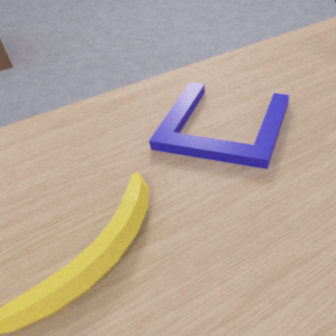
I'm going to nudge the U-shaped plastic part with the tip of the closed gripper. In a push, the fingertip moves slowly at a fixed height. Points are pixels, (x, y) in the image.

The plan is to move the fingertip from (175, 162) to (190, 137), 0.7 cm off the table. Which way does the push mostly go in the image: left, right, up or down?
up

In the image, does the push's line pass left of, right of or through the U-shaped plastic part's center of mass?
Left of it

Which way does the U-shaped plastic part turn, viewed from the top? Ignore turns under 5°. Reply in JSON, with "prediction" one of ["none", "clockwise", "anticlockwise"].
{"prediction": "clockwise"}
